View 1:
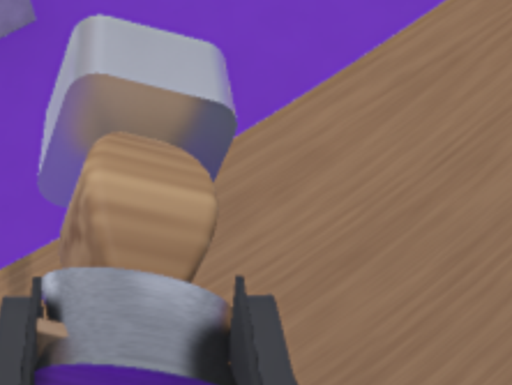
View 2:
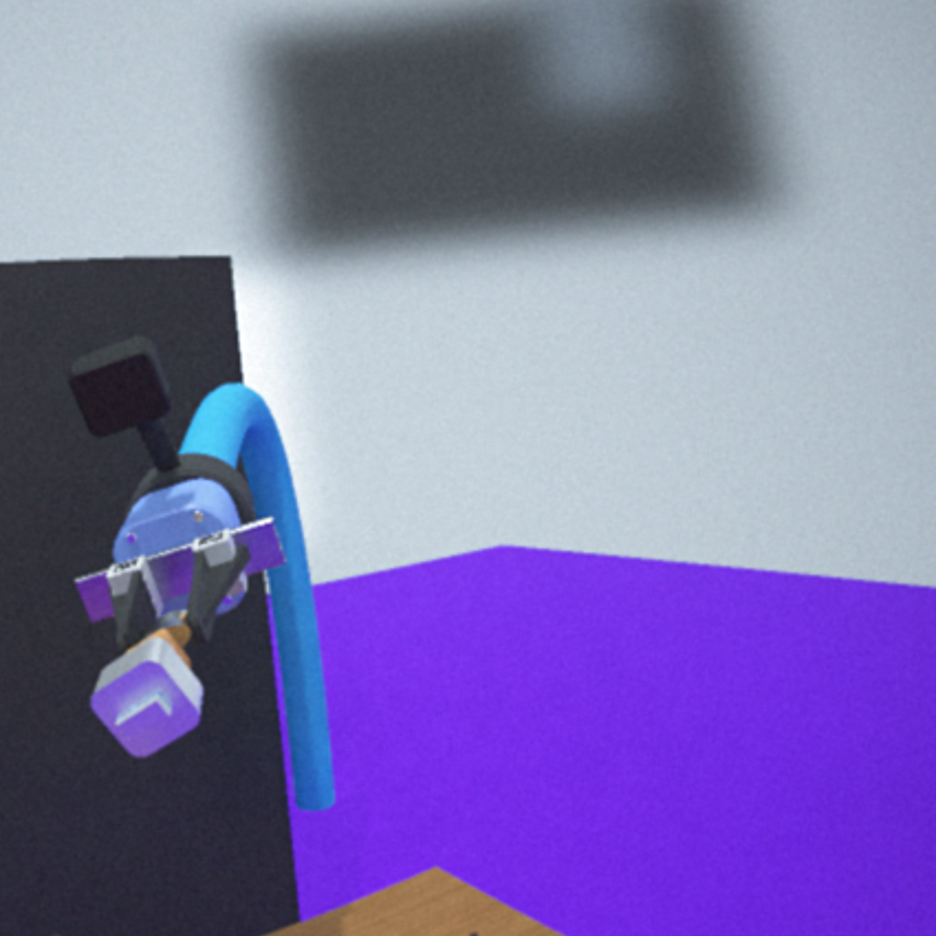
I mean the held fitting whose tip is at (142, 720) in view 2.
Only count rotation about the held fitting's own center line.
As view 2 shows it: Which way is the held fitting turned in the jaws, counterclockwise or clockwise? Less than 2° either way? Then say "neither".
counterclockwise
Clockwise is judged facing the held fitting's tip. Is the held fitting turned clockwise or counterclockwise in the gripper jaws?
counterclockwise
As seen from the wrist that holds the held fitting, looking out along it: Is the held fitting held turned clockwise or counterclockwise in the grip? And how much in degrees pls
17° clockwise
